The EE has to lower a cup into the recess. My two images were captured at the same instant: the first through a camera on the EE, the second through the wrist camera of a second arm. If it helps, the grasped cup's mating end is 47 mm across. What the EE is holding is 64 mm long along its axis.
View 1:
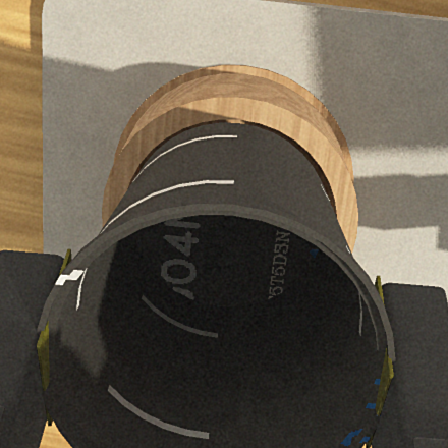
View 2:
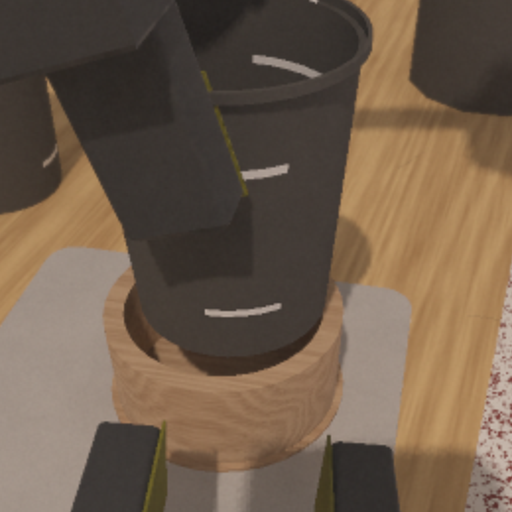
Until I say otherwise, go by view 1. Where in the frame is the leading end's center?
x=228, y=220

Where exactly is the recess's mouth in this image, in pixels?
x=230, y=223

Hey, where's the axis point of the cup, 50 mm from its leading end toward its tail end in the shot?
x=219, y=327

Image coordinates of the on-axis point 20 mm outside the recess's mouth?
x=227, y=258

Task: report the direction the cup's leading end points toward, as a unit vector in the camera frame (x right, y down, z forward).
[-0.01, -0.40, 0.92]

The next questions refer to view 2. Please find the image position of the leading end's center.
x=233, y=292

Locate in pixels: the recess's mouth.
x=224, y=305

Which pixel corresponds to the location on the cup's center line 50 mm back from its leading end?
x=225, y=98

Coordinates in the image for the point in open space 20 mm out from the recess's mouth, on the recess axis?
x=220, y=240

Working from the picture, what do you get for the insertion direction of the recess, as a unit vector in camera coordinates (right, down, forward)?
[-0.01, 0.67, 0.74]

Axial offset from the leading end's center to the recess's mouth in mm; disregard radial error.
4 mm

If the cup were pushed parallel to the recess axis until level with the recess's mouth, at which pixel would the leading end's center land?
x=234, y=305

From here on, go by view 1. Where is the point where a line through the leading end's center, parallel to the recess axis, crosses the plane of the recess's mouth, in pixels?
x=229, y=213

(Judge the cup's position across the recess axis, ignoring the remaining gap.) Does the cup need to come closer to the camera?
No.

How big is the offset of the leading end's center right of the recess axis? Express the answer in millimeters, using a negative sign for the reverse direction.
0
